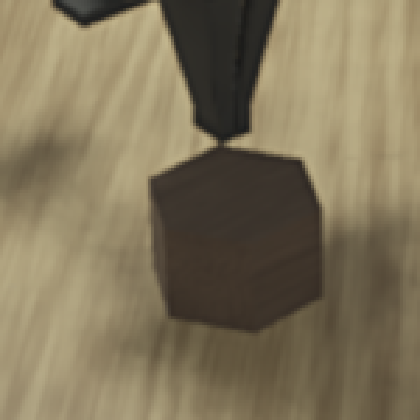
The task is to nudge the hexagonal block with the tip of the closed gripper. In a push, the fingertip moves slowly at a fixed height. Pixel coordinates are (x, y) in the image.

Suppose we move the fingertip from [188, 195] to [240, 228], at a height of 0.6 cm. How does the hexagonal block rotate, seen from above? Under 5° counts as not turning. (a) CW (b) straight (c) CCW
a

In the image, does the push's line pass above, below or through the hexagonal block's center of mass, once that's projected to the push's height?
Above it

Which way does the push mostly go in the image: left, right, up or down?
right
